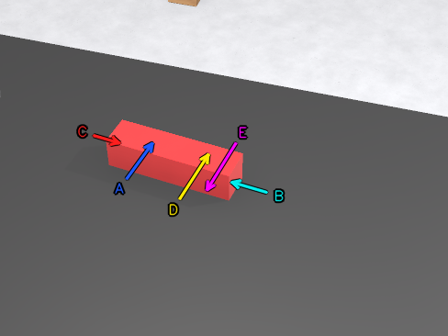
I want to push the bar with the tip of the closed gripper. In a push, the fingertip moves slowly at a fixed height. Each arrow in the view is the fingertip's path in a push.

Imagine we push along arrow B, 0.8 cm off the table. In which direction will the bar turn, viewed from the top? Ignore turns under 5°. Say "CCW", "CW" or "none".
none
